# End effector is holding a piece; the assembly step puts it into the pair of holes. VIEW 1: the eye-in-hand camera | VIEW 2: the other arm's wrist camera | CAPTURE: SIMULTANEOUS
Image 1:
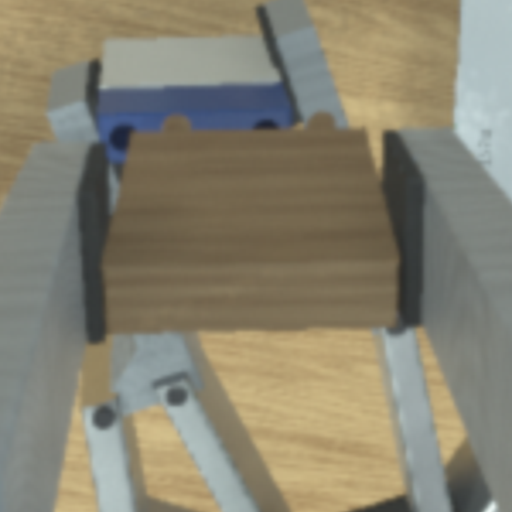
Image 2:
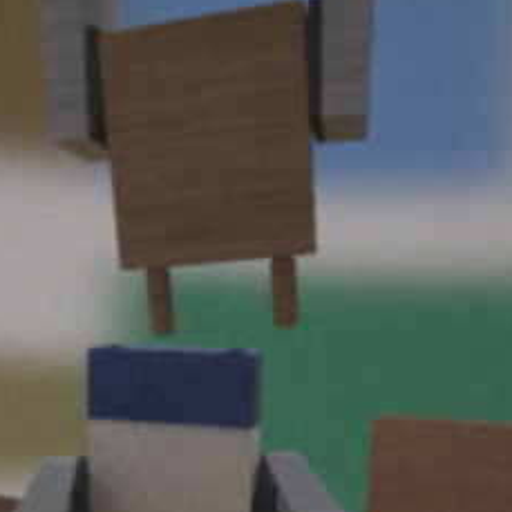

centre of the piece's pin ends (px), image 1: [249, 124]
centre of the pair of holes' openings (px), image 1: [195, 135]
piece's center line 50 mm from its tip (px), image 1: [251, 296]
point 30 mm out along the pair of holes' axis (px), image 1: [206, 217]
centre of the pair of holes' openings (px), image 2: [174, 348]
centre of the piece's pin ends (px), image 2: [223, 330]
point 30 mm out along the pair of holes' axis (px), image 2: [176, 173]
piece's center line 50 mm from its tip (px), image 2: [202, 28]
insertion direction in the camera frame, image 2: [-0.01, 0.98, 0.19]
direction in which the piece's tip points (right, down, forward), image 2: [0.09, 0.97, 0.21]
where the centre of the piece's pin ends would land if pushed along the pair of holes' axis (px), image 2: [222, 348]
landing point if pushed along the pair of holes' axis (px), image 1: [247, 117]
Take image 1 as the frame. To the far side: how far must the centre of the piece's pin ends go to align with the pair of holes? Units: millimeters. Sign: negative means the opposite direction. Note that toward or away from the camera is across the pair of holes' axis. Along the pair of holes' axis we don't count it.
+1.4
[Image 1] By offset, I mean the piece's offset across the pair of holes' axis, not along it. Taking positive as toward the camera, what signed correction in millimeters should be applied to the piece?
-1.4 mm
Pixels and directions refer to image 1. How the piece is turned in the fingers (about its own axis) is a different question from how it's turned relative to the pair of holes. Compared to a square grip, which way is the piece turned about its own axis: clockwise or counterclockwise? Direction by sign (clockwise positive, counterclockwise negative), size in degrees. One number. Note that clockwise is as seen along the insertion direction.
0
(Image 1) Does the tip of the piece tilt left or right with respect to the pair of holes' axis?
right
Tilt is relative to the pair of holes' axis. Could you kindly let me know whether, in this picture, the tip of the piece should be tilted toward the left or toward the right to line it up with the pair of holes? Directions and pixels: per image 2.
The tip should be tilted toward the left.
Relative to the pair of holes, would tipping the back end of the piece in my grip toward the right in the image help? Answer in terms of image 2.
Yes
